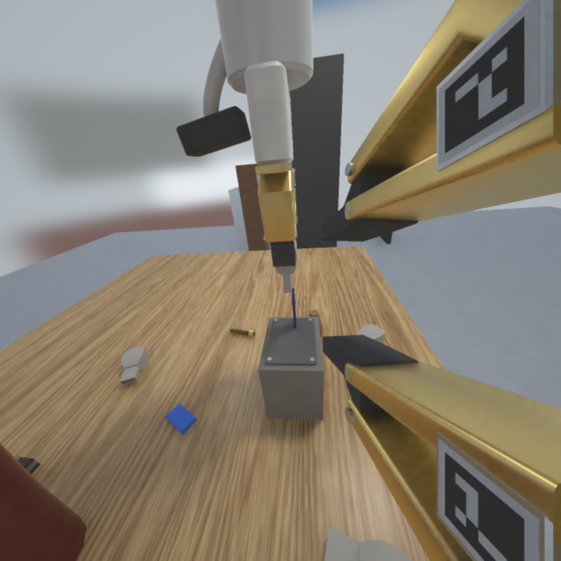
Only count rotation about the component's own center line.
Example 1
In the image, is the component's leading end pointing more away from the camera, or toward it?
away
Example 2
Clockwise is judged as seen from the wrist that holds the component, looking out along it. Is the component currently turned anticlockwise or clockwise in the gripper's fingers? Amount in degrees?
0.0 deg
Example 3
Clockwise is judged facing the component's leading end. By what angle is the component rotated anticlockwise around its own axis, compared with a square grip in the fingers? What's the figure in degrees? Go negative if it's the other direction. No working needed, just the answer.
0.0
